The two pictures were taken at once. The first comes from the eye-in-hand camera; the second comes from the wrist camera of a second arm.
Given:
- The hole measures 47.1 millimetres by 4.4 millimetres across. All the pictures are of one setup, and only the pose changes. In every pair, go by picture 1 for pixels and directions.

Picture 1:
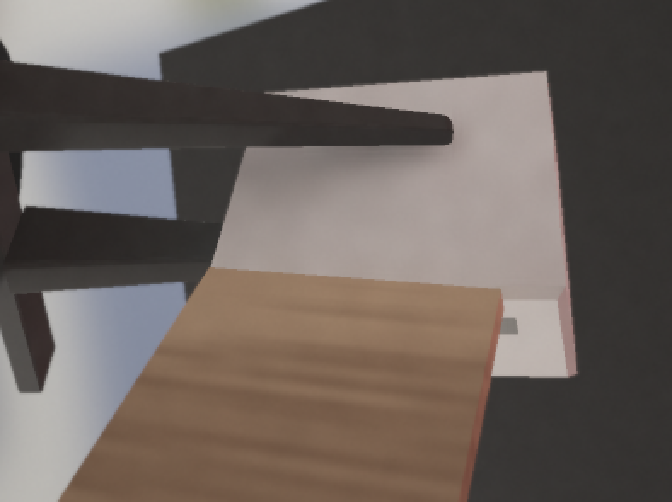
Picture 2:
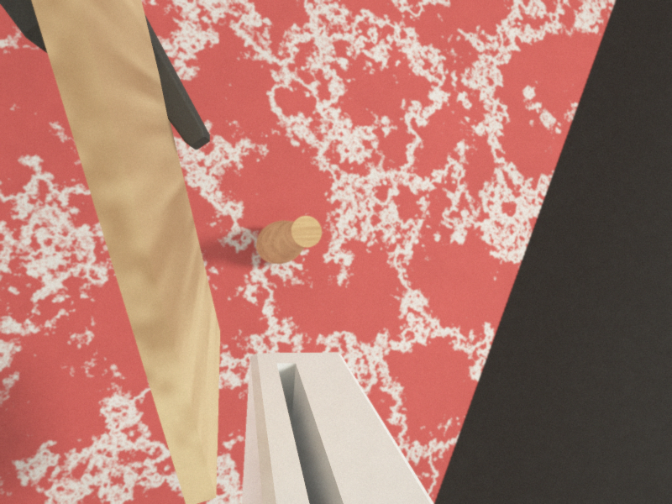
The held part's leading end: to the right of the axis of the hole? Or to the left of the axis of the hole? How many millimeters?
4.3 mm left
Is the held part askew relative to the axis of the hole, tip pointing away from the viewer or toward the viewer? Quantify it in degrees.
12° away
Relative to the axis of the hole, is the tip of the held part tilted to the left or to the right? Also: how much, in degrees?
11° right
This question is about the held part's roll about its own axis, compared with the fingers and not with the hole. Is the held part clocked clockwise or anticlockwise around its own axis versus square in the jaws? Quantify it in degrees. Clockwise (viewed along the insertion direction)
14° anticlockwise
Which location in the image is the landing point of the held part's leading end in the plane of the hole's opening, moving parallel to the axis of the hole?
[351, 262]
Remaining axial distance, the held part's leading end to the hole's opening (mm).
4.3 mm

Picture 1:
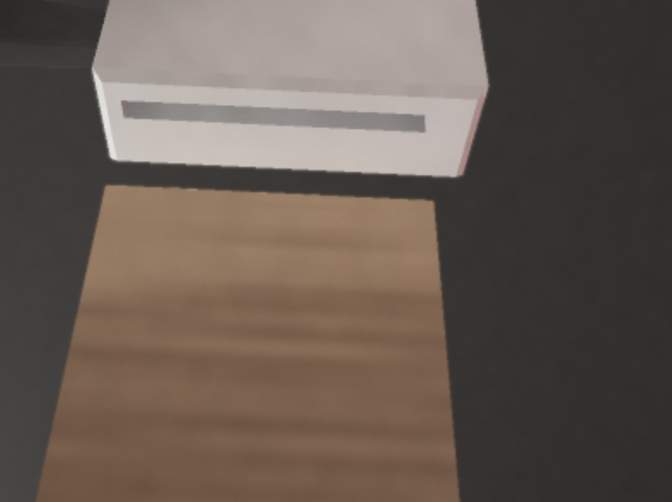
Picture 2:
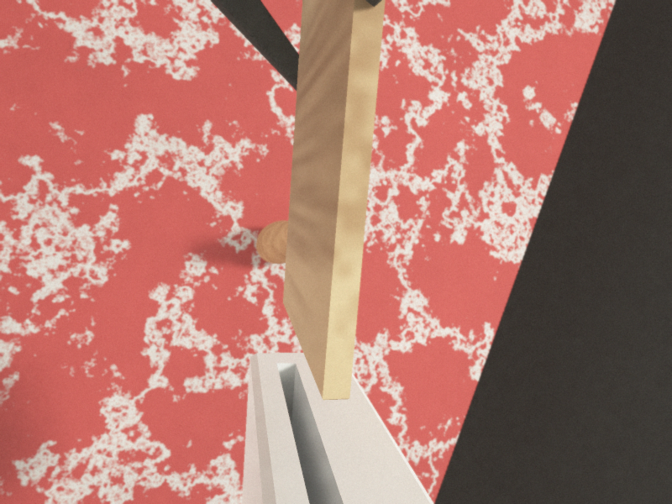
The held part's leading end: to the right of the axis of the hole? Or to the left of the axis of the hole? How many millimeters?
0.0 mm
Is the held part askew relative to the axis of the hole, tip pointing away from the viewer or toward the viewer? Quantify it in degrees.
0°
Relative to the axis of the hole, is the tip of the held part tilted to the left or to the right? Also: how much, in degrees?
0°
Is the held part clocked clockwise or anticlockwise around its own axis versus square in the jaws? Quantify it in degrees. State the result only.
0°
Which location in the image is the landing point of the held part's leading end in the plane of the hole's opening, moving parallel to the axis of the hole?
[274, 116]
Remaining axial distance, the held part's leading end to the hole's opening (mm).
14.5 mm

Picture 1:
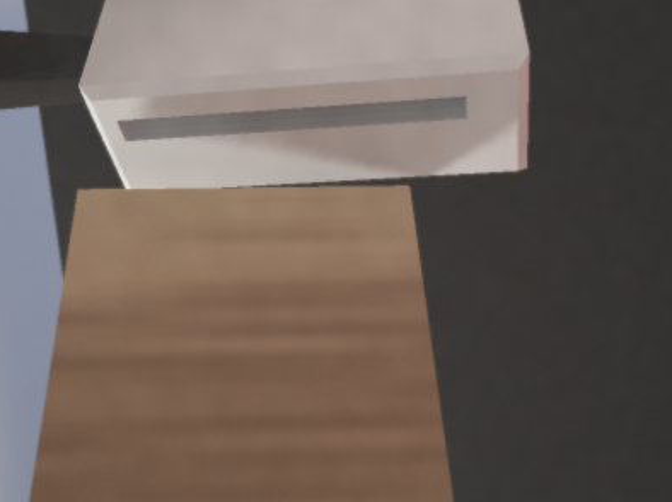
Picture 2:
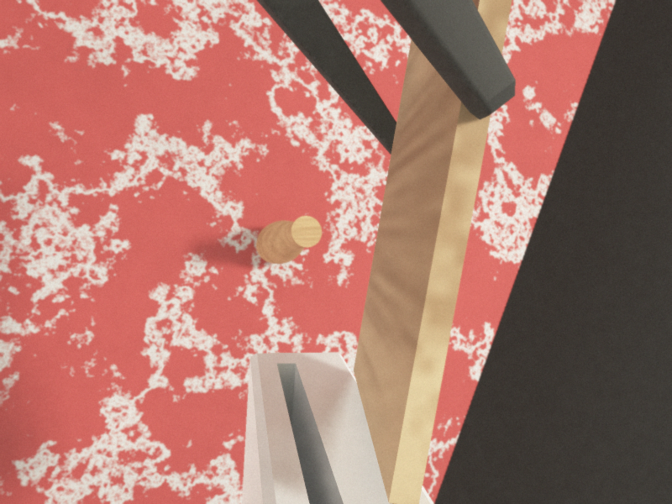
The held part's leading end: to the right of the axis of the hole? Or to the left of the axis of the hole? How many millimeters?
5.1 mm left
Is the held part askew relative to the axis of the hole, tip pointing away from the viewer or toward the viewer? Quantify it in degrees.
5° toward
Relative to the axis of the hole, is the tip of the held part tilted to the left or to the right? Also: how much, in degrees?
5° left
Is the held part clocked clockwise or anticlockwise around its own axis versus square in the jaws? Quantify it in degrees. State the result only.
0°
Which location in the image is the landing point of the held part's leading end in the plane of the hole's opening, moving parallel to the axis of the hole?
[247, 174]
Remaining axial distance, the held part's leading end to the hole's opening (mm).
3.3 mm

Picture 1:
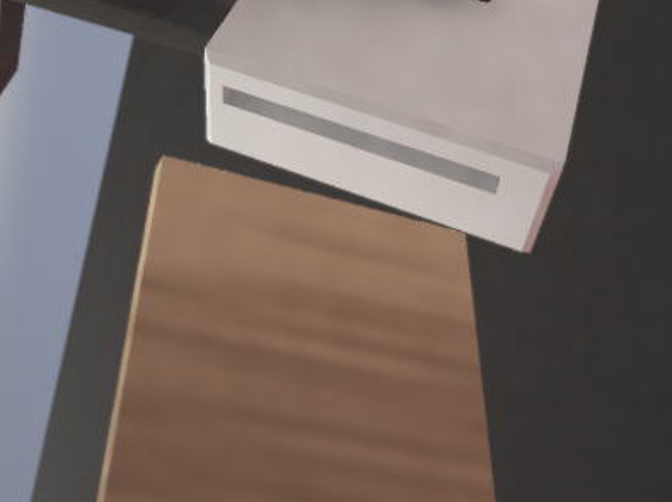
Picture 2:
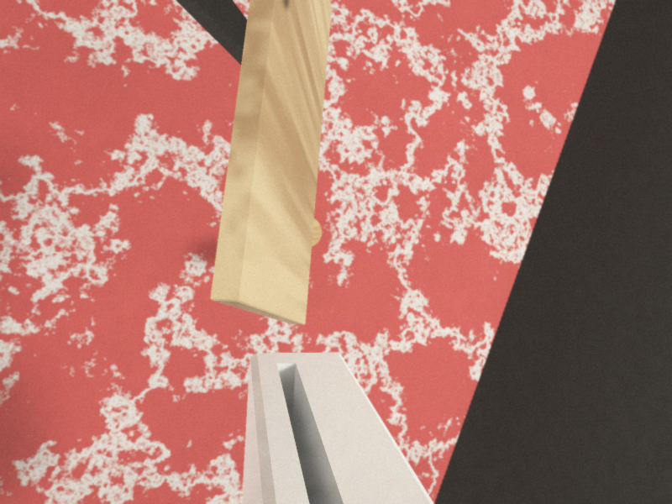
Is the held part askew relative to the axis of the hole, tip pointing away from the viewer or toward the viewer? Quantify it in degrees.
0°
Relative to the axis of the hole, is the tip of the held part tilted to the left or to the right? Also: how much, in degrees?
20° left
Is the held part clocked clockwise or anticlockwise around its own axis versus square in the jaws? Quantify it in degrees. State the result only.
20° clockwise
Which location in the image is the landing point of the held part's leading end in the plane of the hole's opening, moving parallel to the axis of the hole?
[357, 111]
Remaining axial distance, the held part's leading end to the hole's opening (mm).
18.4 mm
